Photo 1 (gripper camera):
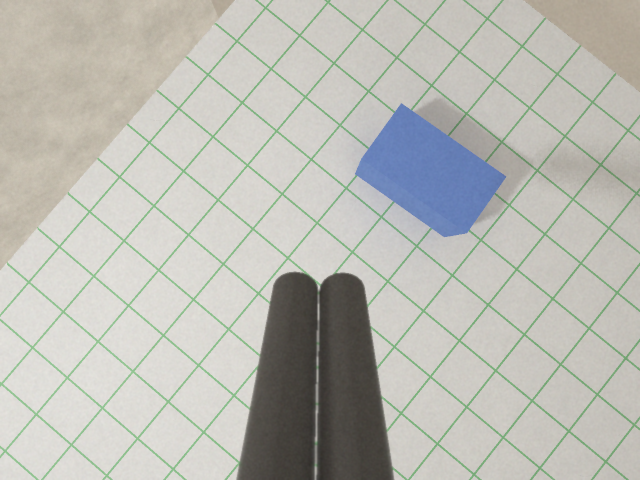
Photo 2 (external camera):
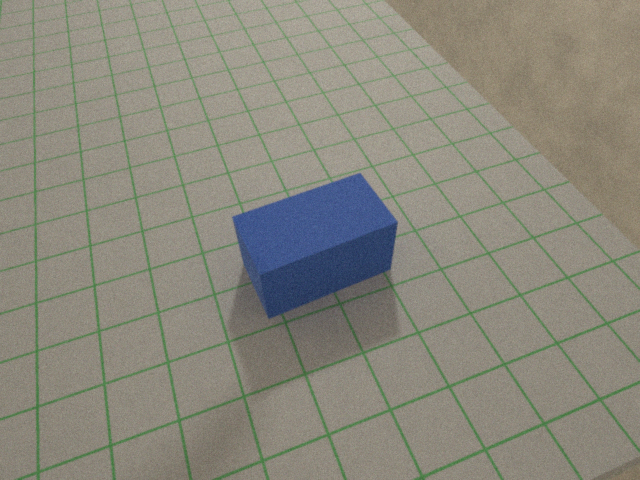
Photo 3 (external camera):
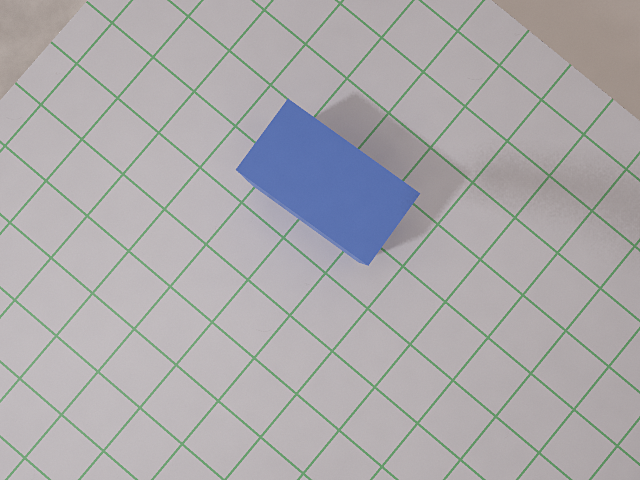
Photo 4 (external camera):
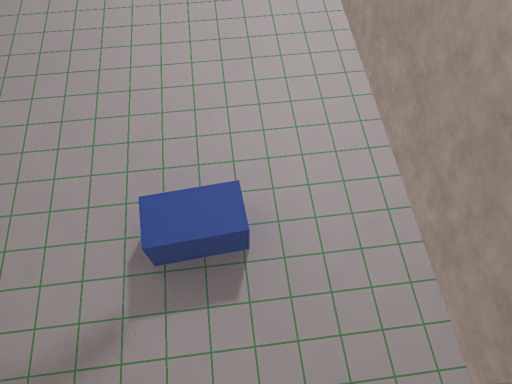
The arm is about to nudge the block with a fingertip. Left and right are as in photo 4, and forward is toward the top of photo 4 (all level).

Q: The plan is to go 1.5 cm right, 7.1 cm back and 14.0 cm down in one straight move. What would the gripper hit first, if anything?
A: The block
